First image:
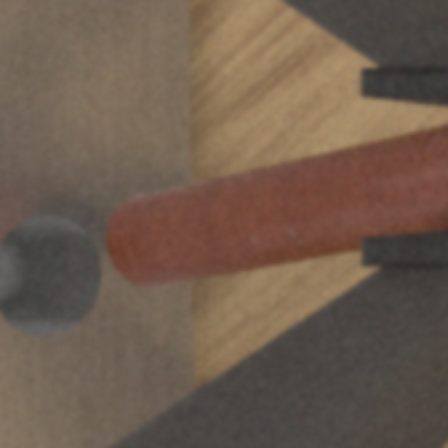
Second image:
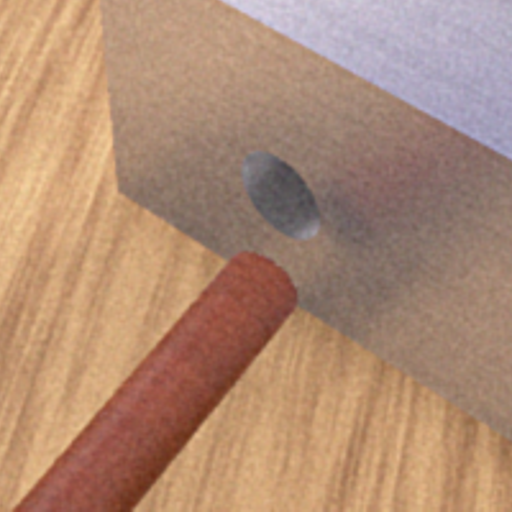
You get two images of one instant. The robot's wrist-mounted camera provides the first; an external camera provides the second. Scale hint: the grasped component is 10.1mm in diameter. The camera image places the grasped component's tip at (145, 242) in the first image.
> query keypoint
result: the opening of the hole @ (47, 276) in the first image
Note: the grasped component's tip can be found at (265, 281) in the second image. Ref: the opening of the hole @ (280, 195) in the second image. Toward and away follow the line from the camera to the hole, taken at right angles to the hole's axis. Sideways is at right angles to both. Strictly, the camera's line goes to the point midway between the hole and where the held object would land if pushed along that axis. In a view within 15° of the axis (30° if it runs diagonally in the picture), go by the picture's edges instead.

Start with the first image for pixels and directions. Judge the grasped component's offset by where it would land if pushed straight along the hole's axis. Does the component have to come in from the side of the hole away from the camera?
Yes
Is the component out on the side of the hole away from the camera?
Yes
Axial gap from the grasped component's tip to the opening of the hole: 7.0 mm
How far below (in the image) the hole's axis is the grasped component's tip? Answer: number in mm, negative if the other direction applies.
-4.2
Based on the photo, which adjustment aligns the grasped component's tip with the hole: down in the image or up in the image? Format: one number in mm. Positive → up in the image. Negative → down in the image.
-4.2
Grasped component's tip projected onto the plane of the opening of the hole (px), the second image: (302, 248)
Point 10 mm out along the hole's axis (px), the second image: (225, 241)
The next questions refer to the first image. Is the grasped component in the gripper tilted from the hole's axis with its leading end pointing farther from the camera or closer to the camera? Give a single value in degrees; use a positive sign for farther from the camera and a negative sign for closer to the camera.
1
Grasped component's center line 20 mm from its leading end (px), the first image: (266, 217)
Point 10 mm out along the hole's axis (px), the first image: (104, 279)
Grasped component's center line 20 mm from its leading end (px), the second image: (170, 394)
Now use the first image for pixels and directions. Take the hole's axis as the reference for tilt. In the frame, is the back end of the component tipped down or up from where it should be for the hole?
up
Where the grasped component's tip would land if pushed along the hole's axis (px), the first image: (105, 240)
